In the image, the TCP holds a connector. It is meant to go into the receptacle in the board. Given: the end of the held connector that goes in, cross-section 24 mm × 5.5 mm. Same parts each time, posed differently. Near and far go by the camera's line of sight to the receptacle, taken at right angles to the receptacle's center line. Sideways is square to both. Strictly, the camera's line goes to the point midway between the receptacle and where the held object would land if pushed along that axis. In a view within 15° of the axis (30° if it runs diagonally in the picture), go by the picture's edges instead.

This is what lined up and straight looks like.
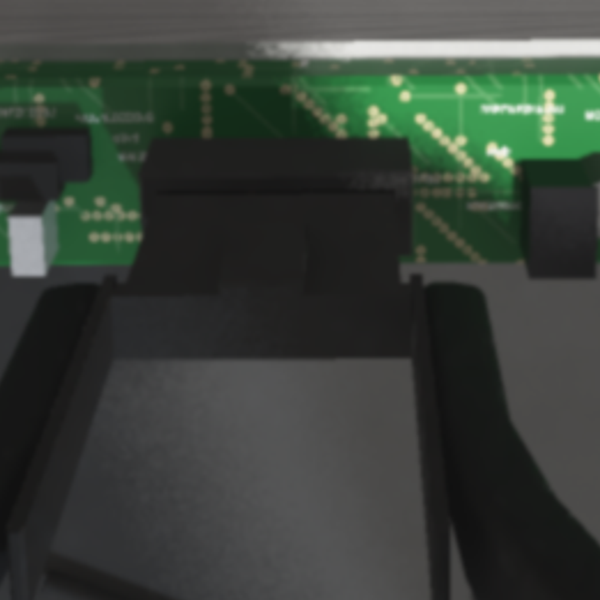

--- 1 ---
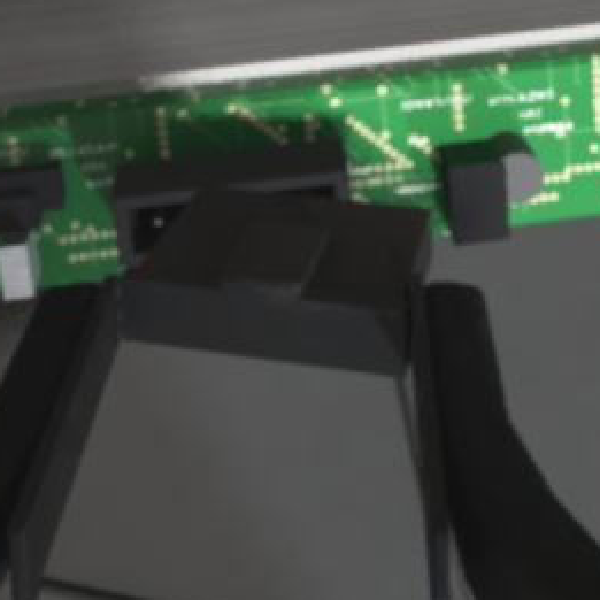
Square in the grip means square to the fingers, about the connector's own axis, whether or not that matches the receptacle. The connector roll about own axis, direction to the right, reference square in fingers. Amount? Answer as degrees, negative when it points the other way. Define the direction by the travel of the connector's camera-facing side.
0
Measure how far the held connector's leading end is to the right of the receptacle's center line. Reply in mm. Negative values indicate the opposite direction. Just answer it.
9

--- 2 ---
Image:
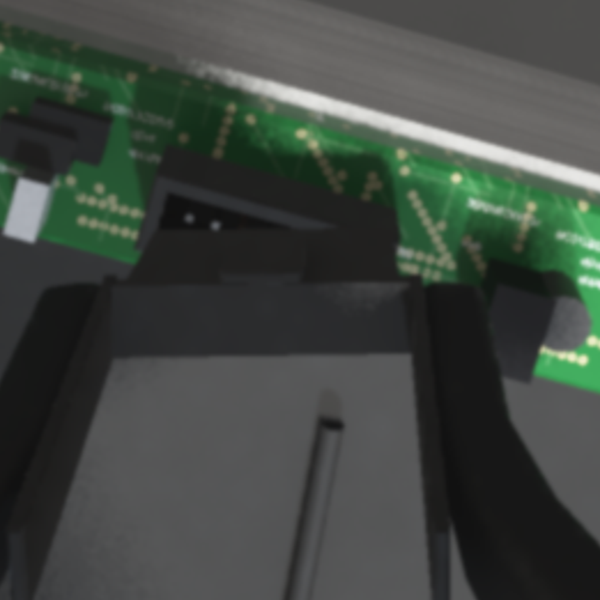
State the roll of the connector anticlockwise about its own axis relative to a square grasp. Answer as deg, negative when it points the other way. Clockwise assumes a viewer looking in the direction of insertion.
0
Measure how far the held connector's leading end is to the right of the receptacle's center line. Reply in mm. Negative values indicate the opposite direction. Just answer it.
1
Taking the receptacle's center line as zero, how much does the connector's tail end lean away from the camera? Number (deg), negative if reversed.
-9

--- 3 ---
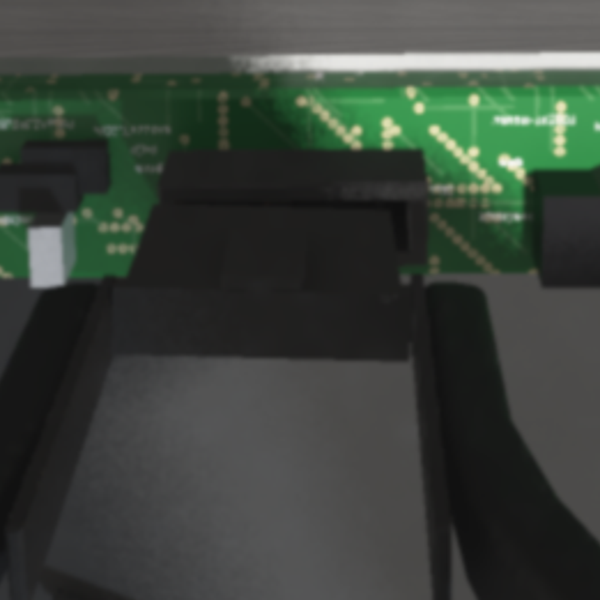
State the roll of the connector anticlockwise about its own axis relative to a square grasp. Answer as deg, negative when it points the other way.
-3
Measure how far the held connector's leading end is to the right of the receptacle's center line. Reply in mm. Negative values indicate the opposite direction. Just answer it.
-2
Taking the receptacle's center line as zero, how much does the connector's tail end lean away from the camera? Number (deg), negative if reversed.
-4

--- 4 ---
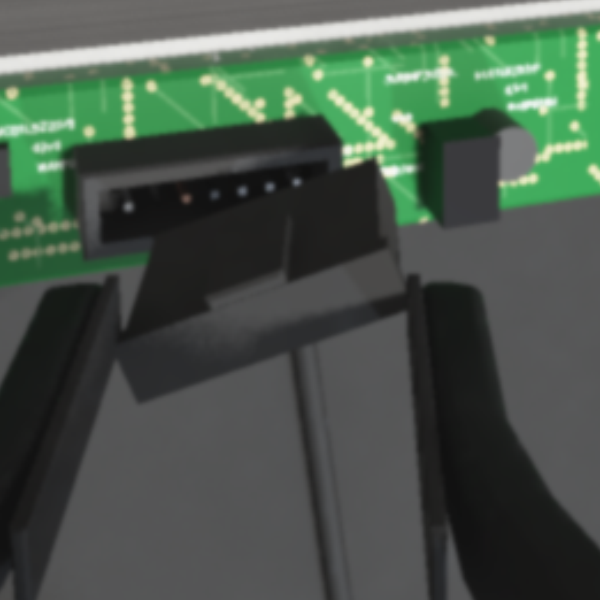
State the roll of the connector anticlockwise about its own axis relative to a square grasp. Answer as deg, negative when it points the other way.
21
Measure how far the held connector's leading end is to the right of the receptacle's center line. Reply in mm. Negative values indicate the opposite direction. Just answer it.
5

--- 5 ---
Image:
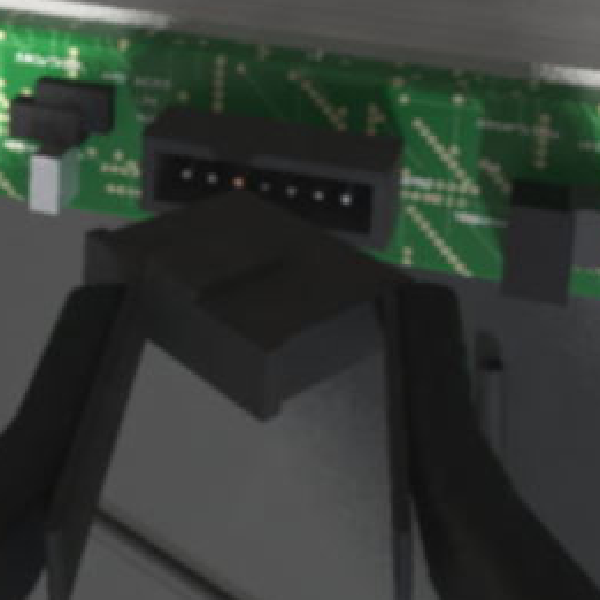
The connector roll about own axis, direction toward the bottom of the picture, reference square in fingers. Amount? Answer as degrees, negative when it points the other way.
7
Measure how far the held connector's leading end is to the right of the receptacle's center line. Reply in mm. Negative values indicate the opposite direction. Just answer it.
9

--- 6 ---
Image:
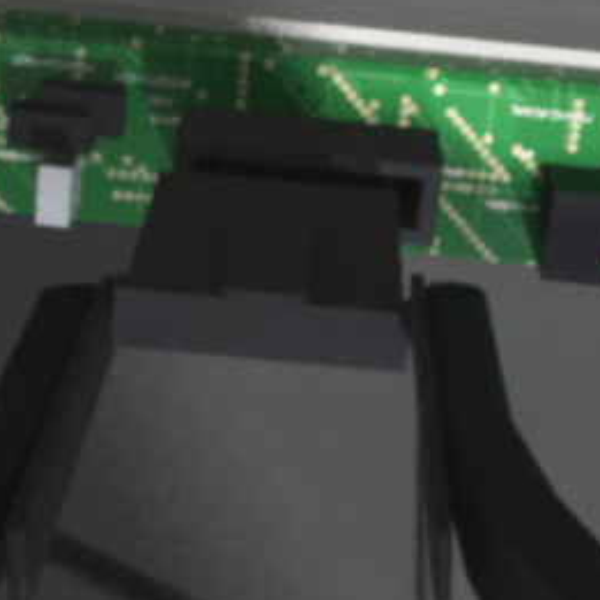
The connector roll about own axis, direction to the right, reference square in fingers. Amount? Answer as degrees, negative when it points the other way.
6
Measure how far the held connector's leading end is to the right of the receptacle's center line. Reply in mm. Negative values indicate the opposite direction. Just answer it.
-3
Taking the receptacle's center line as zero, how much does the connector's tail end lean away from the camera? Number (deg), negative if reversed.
6
